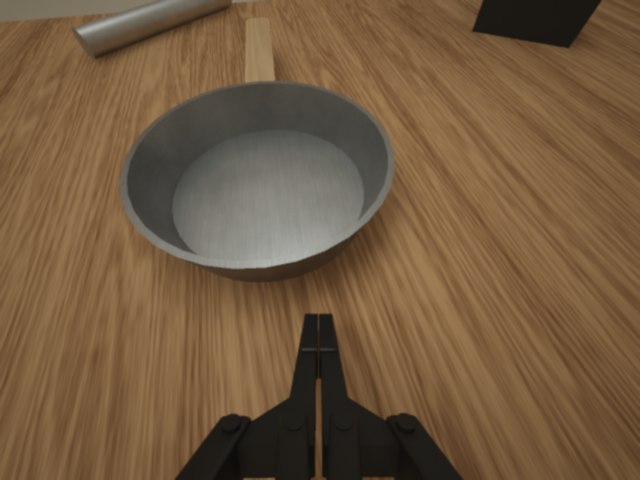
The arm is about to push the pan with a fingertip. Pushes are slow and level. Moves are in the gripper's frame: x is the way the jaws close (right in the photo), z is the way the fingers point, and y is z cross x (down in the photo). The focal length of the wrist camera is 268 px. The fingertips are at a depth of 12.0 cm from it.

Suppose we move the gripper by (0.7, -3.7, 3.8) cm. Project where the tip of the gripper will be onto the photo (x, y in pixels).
(331, 228)

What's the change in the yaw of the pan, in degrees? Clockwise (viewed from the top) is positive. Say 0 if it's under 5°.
-10
